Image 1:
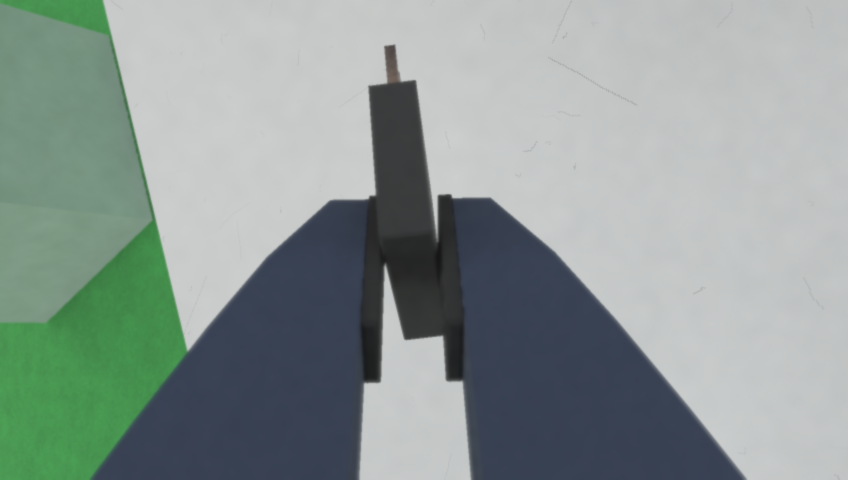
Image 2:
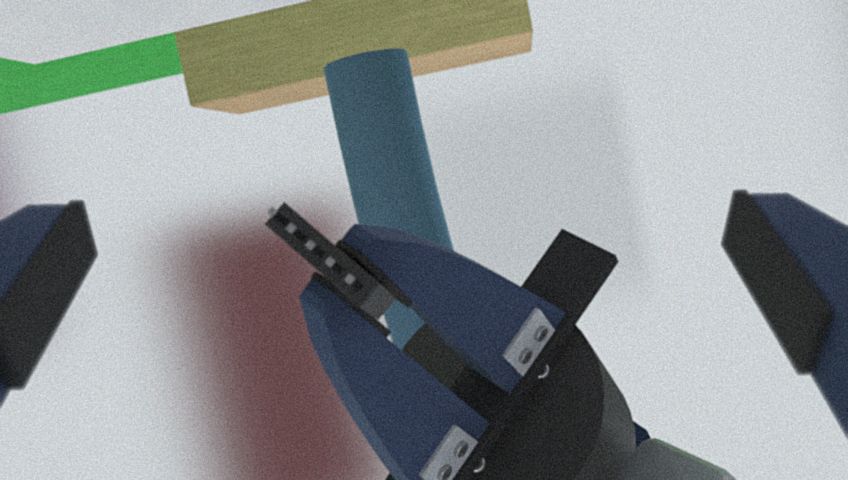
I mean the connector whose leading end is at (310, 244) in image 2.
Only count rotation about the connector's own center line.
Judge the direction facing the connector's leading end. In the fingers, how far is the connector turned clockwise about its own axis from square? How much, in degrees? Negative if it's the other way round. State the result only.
5
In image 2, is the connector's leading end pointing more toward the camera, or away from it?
Toward
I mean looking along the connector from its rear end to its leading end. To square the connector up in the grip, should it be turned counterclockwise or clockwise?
Clockwise
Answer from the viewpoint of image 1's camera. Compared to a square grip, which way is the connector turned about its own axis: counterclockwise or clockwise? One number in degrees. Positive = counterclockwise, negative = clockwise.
5
